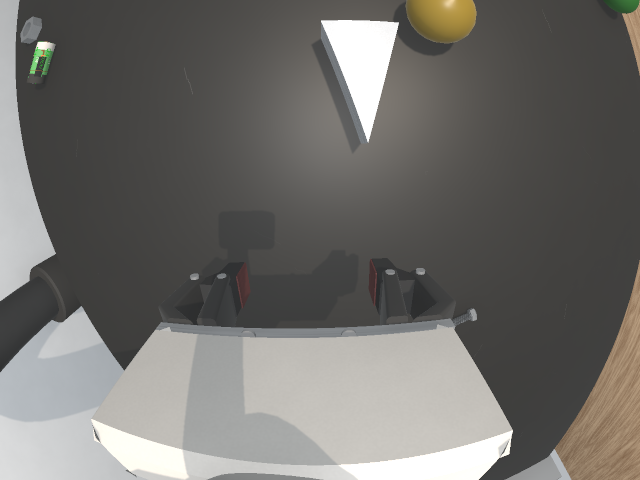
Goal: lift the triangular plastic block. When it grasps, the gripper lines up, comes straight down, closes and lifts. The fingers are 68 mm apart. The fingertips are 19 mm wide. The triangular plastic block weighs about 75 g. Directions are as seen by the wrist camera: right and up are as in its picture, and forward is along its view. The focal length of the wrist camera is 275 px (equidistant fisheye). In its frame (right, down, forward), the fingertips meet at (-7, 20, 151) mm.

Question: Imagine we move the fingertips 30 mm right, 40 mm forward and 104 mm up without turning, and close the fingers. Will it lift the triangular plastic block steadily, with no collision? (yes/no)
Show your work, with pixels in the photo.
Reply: Open fingertips: (305, 127) and (395, 127)
Their height above the table: 11 mm
Way in: clear.
The fingers overlap it by 24 mm from their tips.
Width at the pads: 12 mm
Once gripped, the pads press on it about 15° from head-on.
Weight: about 75 g
Center of mass: (360, 65), 47 mm horizontally from the middle of where it's gripped
The pads can hold that.
Answer: yes

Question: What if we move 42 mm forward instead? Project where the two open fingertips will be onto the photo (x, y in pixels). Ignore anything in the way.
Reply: (263, 269) and (358, 266)

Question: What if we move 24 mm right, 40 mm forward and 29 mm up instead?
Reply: (296, 229) and (392, 226)

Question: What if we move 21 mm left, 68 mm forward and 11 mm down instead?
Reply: (245, 278) and (328, 277)

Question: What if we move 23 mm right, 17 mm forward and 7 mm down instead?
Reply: (291, 285) and (399, 281)

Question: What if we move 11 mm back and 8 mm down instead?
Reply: (243, 295) and (372, 292)

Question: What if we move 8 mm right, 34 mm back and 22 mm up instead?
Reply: (244, 238) and (400, 233)

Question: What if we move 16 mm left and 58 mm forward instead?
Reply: (247, 267) and (334, 265)

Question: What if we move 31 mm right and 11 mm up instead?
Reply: (301, 258) and (420, 253)
